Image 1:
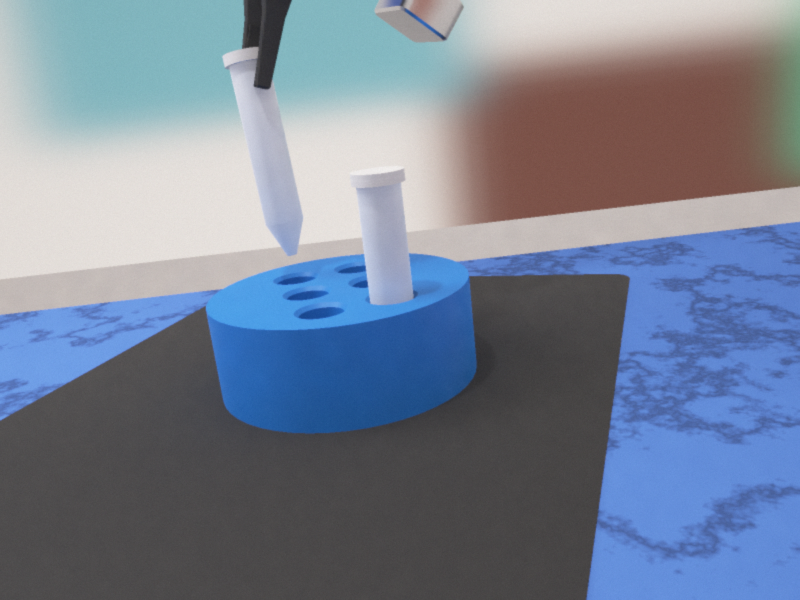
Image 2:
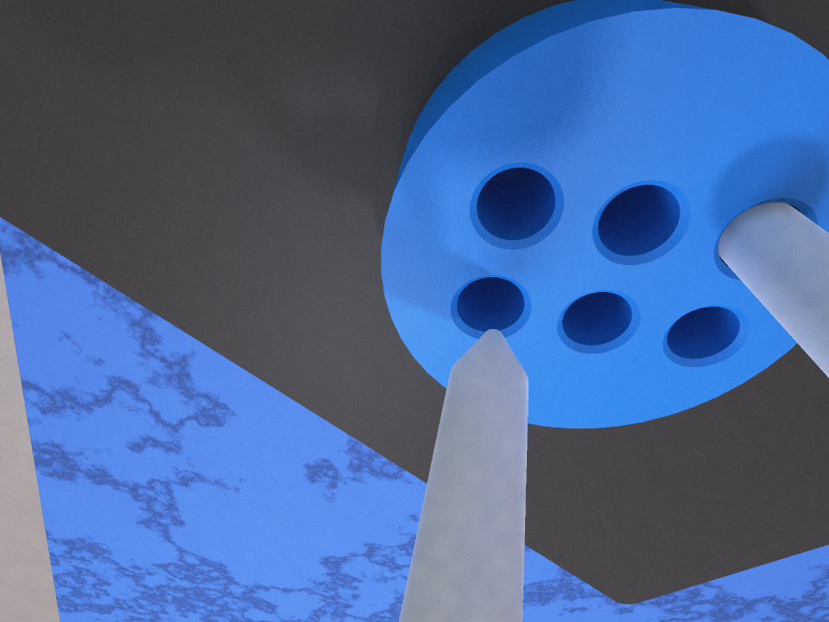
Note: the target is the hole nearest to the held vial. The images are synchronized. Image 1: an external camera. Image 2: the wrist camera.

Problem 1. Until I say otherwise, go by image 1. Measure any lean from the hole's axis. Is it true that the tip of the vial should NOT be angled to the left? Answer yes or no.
no
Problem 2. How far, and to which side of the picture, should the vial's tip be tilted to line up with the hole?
4° to the left
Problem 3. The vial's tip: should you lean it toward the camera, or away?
away
